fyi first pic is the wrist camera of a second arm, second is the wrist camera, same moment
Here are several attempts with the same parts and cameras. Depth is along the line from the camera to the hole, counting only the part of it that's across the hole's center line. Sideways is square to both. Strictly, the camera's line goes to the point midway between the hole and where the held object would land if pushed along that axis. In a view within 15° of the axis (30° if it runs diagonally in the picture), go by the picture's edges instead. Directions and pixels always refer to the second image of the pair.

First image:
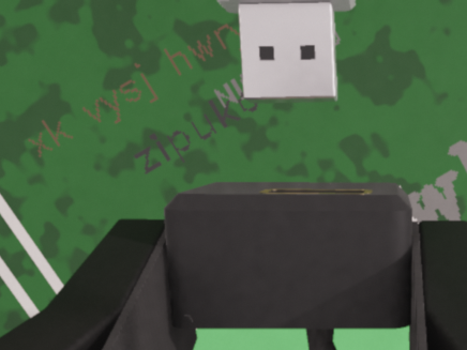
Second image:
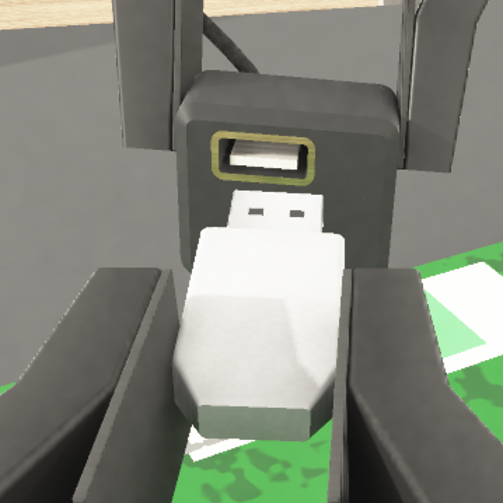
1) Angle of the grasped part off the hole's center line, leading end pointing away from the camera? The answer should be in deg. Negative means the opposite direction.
-5

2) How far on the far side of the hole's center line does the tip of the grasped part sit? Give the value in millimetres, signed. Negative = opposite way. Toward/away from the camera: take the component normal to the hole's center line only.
1.2
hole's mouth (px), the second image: [263, 158]
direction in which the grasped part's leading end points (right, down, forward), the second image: [-0.05, -0.63, 0.77]

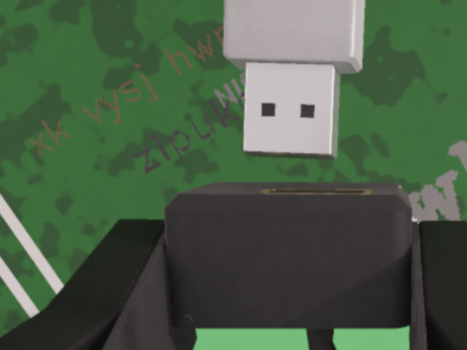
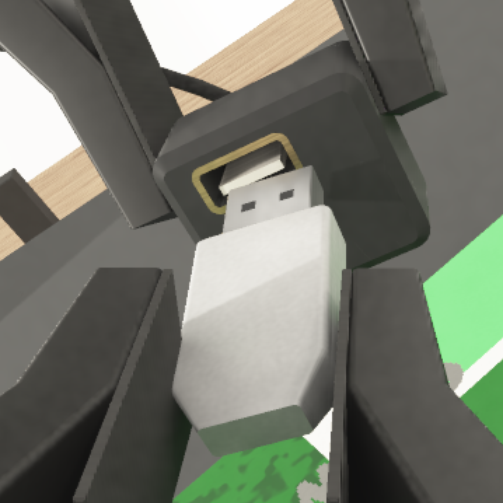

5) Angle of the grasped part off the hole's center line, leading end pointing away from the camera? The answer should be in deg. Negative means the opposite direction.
-9
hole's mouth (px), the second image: [247, 174]
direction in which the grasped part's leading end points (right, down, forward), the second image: [-0.05, -0.69, 0.72]

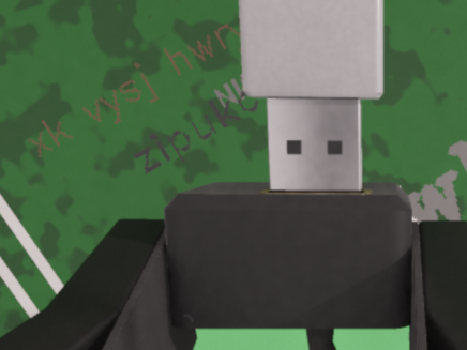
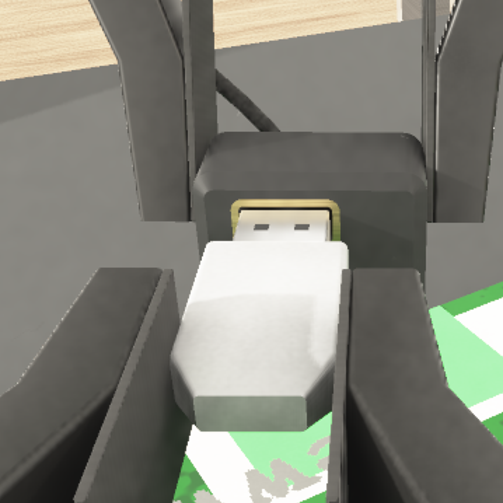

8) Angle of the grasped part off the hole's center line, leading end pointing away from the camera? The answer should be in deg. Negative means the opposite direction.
0

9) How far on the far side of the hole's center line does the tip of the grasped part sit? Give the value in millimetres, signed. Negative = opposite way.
0.0
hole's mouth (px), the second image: [286, 224]
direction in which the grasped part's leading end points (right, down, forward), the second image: [-0.02, -0.56, 0.83]

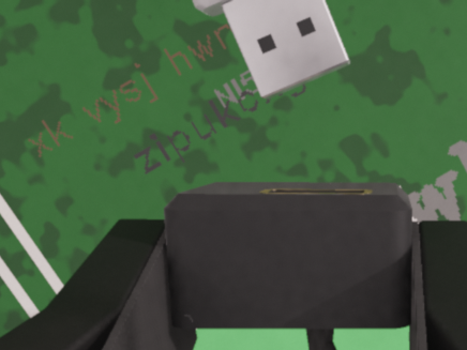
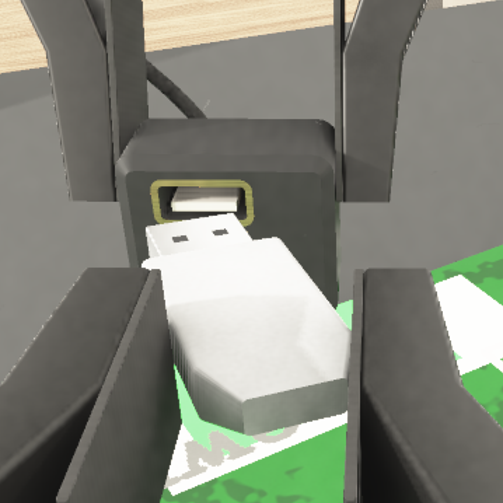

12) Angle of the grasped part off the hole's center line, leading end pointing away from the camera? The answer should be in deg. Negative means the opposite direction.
10

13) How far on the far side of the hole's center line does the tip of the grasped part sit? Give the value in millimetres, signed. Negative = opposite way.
-1.8
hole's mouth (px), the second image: [202, 203]
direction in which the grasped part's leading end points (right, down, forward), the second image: [-0.40, -0.51, 0.76]

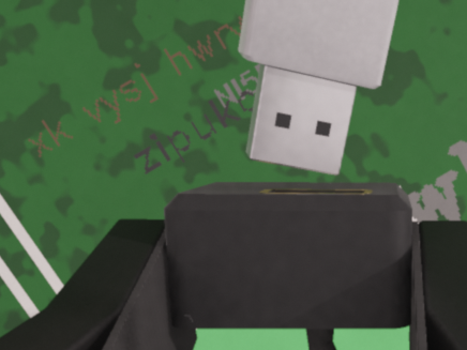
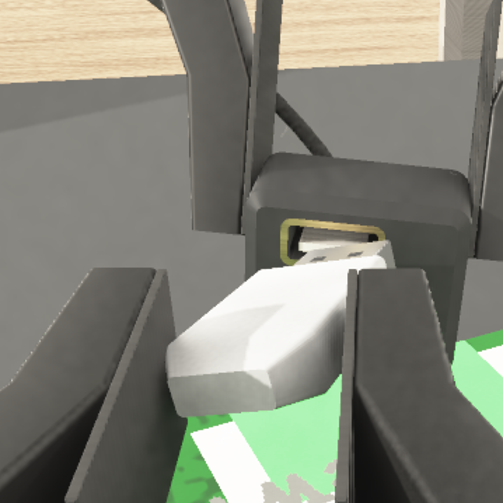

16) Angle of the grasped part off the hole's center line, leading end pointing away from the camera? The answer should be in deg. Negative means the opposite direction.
4
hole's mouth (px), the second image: [332, 246]
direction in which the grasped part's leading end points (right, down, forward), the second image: [0.24, -0.41, 0.88]
